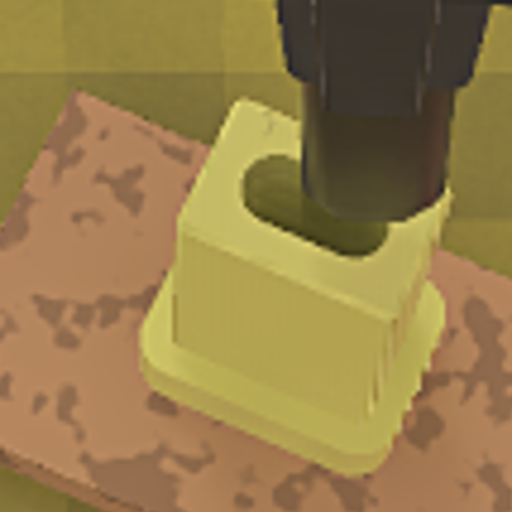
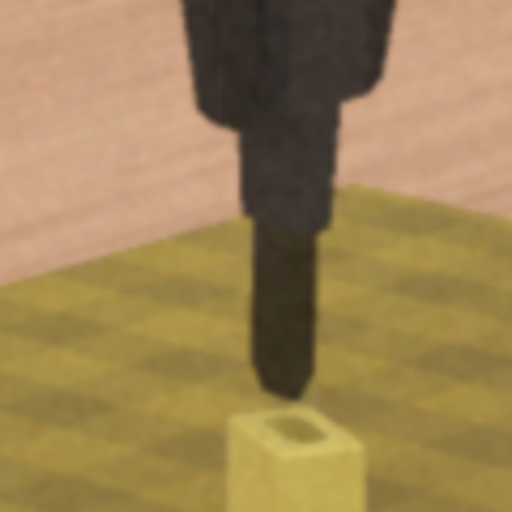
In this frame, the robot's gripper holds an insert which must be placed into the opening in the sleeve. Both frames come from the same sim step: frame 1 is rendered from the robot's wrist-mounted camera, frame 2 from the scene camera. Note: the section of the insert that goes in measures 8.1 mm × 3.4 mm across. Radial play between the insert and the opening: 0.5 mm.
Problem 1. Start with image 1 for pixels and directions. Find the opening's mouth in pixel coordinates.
[315, 206]

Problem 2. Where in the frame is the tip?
[371, 205]

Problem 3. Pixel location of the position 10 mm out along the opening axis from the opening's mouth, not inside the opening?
[329, 131]

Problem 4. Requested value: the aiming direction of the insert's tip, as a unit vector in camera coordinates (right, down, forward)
[-0.03, 0.35, 0.94]

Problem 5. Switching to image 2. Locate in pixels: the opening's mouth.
[296, 429]

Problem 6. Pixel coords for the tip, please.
[281, 393]

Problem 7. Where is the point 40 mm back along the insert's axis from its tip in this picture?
[290, 9]

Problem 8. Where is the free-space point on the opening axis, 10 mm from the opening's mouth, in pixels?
[295, 331]

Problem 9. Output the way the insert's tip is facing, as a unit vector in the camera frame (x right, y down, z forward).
[0.00, 0.97, 0.24]

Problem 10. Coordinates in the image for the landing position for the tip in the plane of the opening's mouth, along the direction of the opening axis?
[281, 420]

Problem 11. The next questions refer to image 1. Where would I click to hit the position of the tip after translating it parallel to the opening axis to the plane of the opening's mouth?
[367, 224]

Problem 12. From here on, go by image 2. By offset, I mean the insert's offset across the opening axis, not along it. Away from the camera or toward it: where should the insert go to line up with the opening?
Toward it

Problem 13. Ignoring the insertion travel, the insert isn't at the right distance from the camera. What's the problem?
It's too far from the camera.

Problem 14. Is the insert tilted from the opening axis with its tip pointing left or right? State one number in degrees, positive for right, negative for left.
-1

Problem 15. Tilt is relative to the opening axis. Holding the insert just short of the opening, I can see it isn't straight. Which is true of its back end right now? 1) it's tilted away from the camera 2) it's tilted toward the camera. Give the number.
2

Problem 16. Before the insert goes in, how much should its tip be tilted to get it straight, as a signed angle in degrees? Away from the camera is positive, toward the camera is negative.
-4°

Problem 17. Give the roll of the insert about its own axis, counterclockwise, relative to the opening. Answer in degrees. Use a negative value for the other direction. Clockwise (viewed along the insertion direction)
20

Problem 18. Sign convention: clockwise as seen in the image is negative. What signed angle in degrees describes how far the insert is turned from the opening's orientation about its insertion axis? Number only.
20

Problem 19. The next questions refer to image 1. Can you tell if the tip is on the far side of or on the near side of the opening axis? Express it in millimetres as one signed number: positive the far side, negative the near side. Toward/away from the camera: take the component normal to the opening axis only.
0

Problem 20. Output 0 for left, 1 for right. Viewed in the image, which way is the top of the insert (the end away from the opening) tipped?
0

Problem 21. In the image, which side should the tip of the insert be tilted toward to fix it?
Left
